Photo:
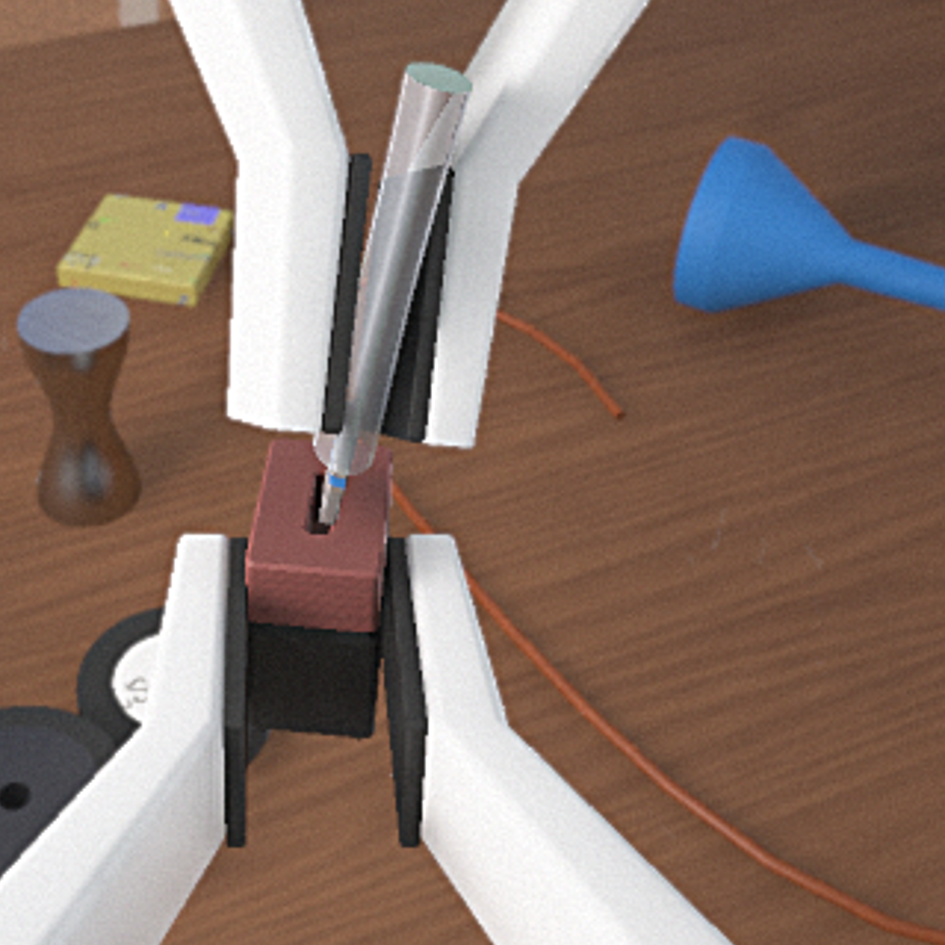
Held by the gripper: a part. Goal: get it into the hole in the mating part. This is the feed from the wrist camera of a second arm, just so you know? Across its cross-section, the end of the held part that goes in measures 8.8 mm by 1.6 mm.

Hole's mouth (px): [322, 501]
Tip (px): [329, 504]
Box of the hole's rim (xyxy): [306, 471, 337, 532]
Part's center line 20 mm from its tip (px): [377, 318]
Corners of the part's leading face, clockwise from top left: [323, 483], [338, 487], [335, 526], [319, 522]
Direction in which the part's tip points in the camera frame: [-0.21, 0.93, 0.31]
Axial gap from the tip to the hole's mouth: 1.9 mm
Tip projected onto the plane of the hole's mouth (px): [329, 519]
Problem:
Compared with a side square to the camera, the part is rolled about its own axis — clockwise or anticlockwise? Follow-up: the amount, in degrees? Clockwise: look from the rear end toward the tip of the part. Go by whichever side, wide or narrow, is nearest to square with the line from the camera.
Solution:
3.9° anticlockwise
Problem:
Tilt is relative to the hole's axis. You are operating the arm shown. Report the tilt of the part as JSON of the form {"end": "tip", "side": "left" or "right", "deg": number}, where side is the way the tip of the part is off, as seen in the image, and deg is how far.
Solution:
{"end": "tip", "side": "left", "deg": 12.1}
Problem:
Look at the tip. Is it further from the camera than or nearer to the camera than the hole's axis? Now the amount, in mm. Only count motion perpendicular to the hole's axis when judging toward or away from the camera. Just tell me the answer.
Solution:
2.7 mm nearer
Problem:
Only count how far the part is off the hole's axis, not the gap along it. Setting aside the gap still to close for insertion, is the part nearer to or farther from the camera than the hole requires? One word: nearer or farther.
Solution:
nearer
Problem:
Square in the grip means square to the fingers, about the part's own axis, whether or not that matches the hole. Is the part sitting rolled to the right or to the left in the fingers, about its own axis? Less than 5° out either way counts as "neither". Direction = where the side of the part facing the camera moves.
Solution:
Left
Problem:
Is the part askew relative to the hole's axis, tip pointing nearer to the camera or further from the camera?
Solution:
Nearer
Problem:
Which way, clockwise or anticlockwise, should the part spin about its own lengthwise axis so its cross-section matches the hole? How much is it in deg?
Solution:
1.3° clockwise
